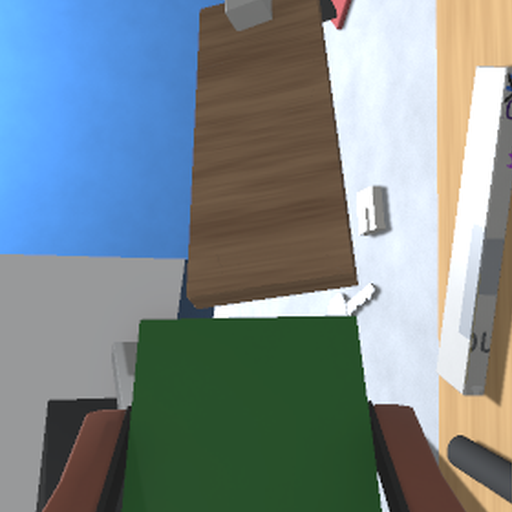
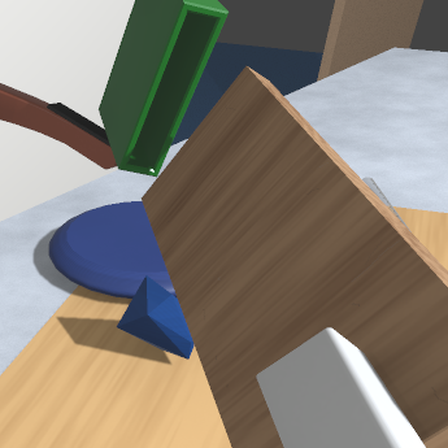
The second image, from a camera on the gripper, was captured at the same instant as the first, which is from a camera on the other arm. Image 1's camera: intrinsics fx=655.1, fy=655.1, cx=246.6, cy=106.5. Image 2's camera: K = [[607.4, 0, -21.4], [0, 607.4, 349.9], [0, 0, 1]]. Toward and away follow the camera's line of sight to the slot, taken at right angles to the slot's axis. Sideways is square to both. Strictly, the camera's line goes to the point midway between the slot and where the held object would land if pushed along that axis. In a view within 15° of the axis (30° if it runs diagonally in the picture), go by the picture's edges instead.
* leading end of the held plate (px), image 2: (200, 143)
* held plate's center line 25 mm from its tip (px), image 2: (232, 198)

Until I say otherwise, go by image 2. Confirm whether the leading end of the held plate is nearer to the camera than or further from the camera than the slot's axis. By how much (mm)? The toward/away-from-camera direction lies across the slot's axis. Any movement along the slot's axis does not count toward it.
further, 9 mm

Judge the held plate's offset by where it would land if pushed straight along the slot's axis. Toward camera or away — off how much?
9 mm away from the camera.
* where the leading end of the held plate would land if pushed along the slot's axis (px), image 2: (189, 124)
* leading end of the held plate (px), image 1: (271, 291)
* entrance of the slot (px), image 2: (169, 98)

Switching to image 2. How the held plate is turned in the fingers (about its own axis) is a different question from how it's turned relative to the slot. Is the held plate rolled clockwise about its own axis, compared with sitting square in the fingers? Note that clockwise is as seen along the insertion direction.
no
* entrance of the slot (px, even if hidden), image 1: (248, 328)
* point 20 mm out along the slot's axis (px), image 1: (246, 232)
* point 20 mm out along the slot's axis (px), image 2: (190, 134)

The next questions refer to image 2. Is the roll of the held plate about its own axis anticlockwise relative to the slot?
no

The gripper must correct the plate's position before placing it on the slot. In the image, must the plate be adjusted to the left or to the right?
To the left

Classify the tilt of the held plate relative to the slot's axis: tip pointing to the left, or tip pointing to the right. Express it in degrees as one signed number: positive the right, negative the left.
0.0
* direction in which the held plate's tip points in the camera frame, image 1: [0.02, 0.75, -0.66]
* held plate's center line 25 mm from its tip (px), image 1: (267, 188)
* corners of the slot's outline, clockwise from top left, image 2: (187, 12), (217, 19), (153, 170), (127, 164)
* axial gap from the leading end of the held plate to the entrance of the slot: 10 mm
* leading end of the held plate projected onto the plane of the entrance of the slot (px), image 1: (273, 342)

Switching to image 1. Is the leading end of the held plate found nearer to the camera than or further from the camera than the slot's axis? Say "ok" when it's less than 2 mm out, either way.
further
